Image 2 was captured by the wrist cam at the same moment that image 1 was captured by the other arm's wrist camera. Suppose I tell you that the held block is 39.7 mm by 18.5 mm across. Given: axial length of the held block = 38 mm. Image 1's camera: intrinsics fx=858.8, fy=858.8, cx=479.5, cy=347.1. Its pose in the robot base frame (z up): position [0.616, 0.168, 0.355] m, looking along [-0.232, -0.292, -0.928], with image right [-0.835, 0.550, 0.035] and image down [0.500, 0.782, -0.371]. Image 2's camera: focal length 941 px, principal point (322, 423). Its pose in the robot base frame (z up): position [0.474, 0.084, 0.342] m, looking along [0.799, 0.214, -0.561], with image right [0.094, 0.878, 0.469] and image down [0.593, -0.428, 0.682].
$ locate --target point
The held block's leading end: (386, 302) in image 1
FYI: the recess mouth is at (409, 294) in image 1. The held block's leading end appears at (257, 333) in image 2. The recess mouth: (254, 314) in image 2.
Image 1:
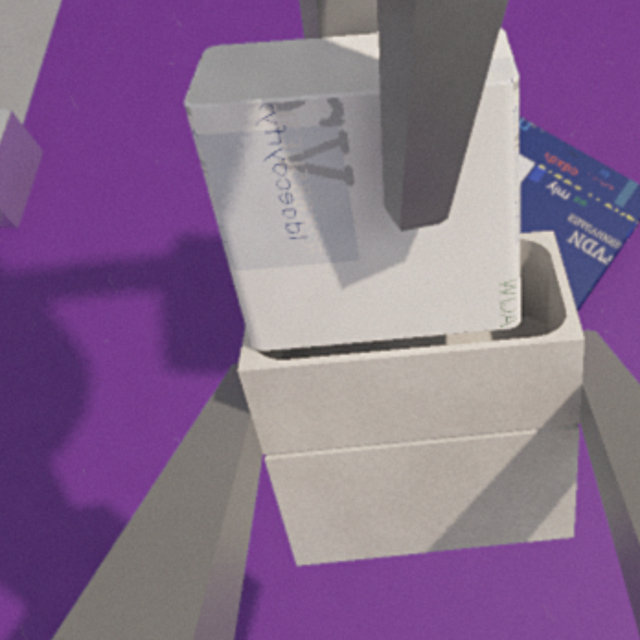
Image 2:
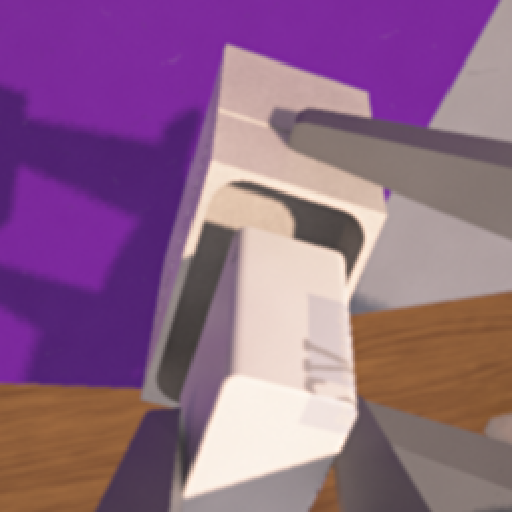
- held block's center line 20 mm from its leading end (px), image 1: (370, 189)
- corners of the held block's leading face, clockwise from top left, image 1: (262, 278), (507, 257), (522, 328), (250, 353)
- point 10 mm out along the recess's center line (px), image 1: (403, 241)
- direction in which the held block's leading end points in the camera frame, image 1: [0.04, 0.76, 0.65]
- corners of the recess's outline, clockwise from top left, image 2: (217, 171), (375, 219), (284, 428), (149, 396)
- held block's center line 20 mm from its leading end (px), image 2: (254, 409)
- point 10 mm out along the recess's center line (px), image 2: (253, 350)
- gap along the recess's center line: 0.2 mm
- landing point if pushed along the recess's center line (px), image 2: (257, 332)
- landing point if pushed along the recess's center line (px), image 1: (386, 303)
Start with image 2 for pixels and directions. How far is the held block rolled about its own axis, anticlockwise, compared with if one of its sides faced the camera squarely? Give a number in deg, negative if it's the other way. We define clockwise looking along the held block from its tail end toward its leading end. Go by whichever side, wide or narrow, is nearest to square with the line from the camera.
-15
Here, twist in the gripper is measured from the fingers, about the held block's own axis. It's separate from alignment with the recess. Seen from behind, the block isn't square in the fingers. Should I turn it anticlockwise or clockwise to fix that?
anticlockwise
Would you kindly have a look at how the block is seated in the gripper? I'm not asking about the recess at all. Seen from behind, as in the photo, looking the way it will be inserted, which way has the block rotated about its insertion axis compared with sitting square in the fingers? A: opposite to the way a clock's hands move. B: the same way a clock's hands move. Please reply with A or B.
B
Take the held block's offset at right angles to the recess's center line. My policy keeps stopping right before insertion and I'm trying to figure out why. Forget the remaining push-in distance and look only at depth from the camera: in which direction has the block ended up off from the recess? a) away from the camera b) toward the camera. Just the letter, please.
a
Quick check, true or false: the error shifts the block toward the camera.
False
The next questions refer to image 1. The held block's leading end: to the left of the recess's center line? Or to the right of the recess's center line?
left
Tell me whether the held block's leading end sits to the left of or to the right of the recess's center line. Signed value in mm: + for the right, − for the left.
-3.7
